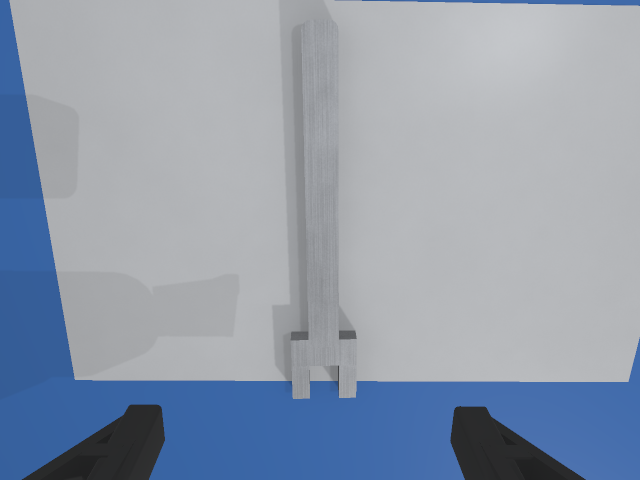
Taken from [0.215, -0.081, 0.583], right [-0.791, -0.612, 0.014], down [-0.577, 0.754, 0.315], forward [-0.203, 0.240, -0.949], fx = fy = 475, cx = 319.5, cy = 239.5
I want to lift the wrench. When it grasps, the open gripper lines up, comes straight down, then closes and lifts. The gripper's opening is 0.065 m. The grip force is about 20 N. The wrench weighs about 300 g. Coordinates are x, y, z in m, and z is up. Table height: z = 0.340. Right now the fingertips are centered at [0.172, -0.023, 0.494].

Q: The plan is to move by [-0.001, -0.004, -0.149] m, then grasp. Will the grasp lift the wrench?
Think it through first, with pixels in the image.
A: Open fingertips: [255, 224] and [379, 225]
Their height above the table: 0.005 m
Way in: clear.
The fingers overlap it by 0.005 m from their tips.
Width at the pads: 0.016 m
Once gripped, the pads press on it head-on.
Weight: about 300 g
Center of mass: [322, 247], 0.012 m horizontally from the middle of where it's gripped
The pads can hold that.
Answer: Yes.

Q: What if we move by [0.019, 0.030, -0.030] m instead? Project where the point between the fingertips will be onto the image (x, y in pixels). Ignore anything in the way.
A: [195, 389]

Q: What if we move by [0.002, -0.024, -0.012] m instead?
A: [366, 316]

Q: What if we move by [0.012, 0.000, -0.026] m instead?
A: [275, 336]
